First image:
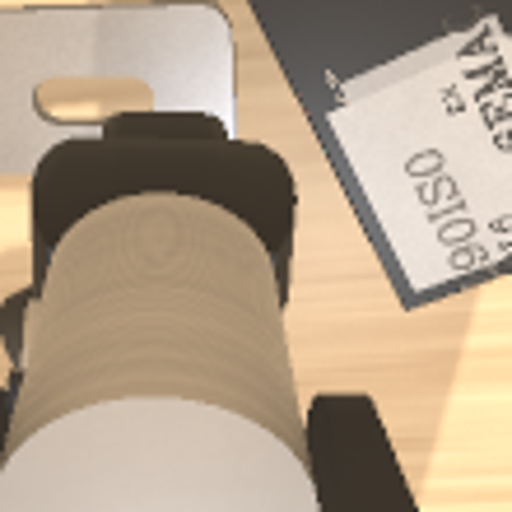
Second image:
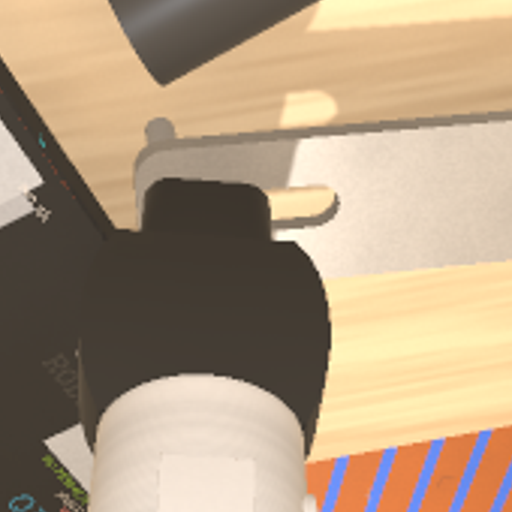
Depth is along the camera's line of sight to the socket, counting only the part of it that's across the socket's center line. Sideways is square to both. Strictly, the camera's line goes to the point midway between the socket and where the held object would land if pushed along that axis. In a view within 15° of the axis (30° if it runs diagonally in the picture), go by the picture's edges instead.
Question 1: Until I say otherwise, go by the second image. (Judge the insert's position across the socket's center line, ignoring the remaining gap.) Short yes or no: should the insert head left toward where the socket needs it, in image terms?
No
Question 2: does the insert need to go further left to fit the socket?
no
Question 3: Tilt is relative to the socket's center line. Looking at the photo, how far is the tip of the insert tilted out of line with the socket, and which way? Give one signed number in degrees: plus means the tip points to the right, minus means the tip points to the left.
9°
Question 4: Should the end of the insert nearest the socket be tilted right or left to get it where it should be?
left
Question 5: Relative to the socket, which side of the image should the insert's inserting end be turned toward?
Left
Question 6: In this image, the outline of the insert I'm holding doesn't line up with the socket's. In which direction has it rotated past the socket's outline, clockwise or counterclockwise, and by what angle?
Clockwise, 6°.
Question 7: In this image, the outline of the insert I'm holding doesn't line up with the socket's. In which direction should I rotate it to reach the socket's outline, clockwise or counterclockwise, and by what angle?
Counterclockwise, 6°.
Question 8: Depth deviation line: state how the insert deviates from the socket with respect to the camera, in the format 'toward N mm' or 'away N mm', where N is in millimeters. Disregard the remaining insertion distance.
toward 7 mm
